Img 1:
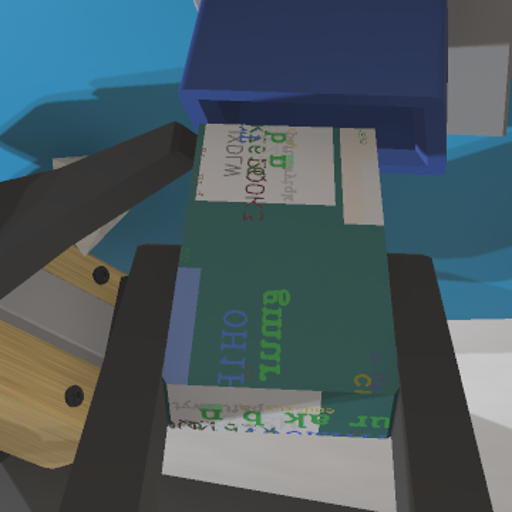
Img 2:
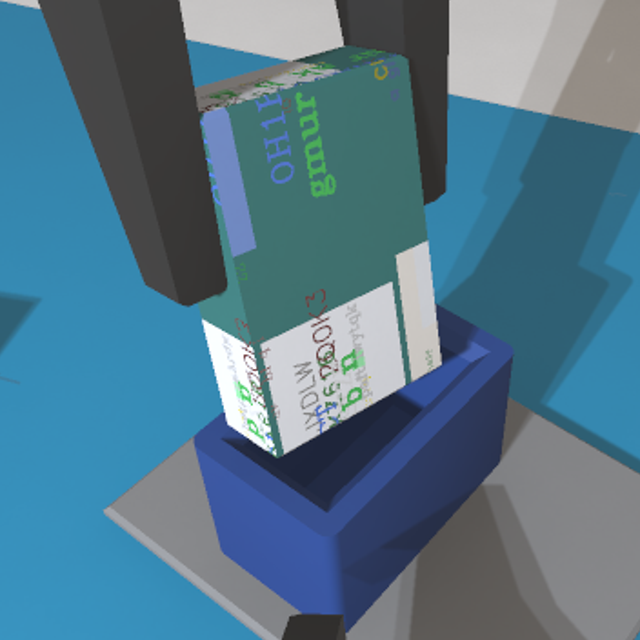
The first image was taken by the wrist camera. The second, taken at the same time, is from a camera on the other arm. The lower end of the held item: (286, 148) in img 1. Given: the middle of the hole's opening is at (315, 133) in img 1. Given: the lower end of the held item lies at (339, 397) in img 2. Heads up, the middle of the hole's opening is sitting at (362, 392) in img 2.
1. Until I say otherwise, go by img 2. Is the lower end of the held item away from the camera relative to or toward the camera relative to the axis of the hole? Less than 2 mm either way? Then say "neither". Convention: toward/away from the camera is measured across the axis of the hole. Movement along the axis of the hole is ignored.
Toward

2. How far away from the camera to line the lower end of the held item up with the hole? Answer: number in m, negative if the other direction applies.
0.003

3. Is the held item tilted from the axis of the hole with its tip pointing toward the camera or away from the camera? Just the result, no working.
Toward

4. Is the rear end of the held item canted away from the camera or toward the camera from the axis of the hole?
Away

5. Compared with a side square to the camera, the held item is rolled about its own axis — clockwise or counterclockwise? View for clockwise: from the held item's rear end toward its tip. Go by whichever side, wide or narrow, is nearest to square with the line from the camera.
Counterclockwise

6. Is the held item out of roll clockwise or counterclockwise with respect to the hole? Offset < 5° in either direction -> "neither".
Clockwise

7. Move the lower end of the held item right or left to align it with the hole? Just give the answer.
Right

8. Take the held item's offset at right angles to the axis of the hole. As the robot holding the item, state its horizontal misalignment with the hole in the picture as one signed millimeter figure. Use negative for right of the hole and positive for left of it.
+3 mm

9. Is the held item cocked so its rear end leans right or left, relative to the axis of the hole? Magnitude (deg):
Left, 5°
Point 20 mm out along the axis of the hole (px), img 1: (300, 251)
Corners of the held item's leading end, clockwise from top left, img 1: (203, 123), (370, 128), (365, 173), (206, 167)
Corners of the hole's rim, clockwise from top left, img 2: (241, 436), (392, 307), (471, 353), (326, 494)
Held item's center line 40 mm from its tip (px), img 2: (288, 107)
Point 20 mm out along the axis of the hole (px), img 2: (357, 289)
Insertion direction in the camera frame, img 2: [-0.05, 0.69, 0.72]
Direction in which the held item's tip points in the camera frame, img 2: [0.08, 0.87, 0.49]
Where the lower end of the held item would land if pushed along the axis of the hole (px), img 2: (340, 411)
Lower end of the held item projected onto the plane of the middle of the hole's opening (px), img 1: (288, 132)

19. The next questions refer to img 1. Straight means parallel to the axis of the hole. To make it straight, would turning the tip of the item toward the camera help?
Yes

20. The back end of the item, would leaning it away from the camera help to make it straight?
Yes
